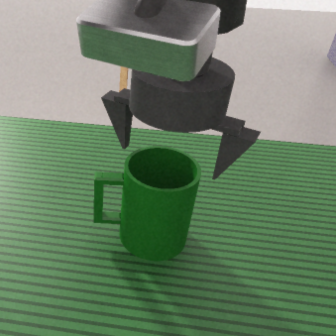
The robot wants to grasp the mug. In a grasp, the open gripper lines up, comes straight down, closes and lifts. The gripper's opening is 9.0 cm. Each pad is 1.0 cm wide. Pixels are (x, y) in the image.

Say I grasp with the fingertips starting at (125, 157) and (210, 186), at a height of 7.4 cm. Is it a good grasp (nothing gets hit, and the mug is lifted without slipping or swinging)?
Yes.
